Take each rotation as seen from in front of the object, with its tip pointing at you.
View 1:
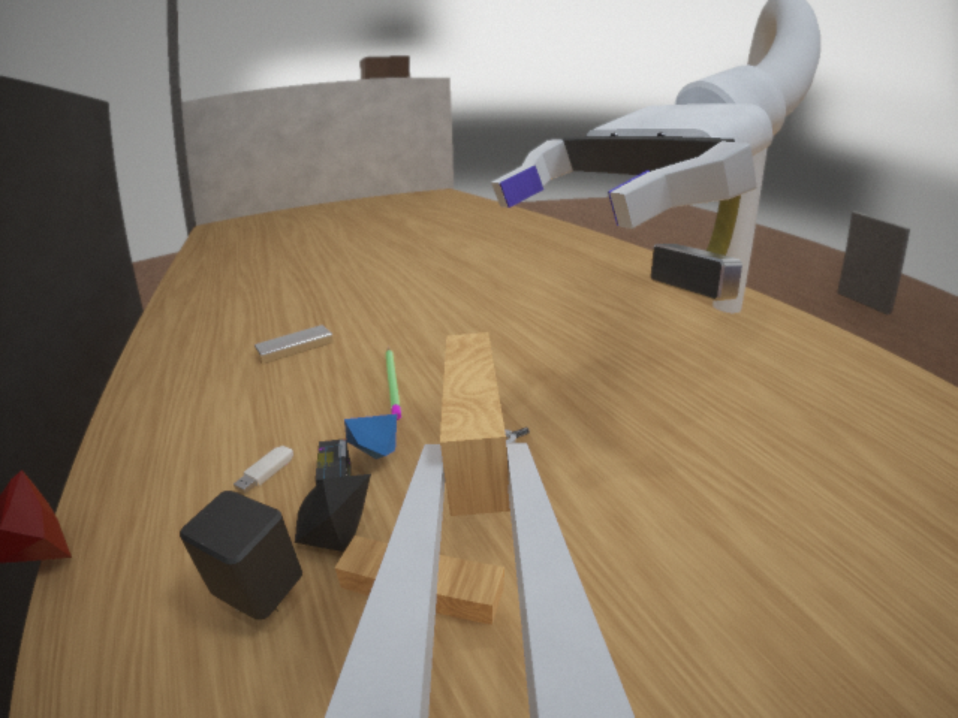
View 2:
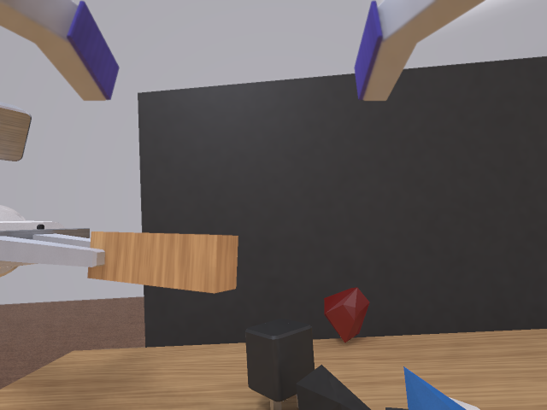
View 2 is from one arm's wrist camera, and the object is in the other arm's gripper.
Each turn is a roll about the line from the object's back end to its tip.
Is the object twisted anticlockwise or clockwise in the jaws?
Clockwise

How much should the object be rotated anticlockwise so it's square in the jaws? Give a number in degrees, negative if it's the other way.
4
